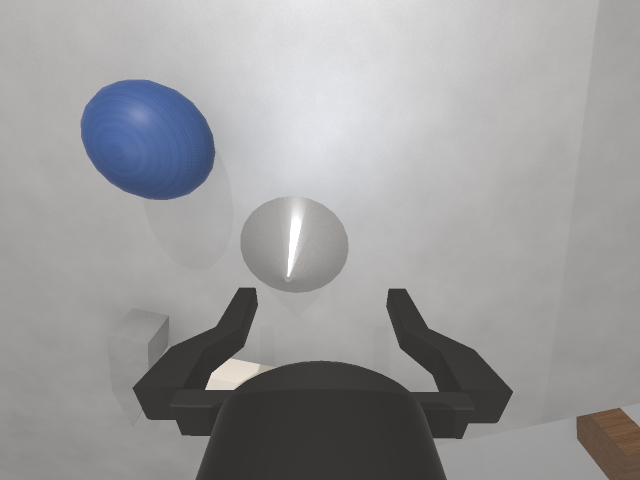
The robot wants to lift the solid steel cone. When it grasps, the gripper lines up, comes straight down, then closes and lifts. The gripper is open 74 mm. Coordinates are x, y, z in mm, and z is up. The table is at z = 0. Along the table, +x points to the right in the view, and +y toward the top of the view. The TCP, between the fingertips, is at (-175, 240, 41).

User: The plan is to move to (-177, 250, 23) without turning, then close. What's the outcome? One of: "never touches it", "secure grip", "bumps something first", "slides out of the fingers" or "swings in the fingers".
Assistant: slides out of the fingers

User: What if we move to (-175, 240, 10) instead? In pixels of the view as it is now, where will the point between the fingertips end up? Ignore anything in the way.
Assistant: (322, 268)

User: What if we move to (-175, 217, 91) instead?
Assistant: (321, 415)

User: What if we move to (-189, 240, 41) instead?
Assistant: (297, 297)

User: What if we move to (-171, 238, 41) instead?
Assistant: (328, 300)

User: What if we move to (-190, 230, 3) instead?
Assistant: (300, 274)

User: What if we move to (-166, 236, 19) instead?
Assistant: (335, 280)
